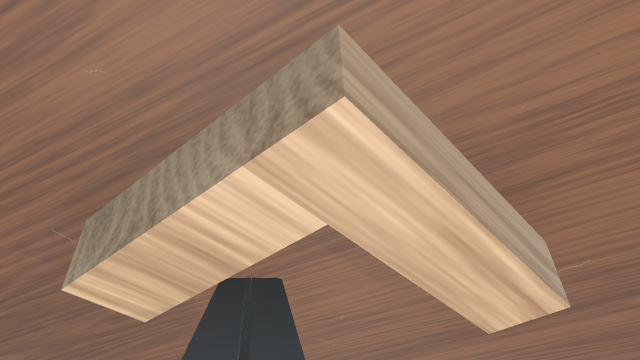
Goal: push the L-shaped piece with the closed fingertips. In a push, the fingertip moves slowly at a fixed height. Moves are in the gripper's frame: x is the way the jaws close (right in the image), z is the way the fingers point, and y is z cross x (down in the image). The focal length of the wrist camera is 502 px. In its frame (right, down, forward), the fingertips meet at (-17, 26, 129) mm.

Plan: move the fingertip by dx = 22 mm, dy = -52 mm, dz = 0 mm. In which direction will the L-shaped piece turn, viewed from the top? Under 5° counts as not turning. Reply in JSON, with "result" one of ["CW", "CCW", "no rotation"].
{"result": "CW"}

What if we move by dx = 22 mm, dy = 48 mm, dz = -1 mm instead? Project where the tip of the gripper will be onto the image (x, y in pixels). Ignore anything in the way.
(331, 359)

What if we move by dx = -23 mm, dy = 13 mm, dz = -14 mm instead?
(163, 357)
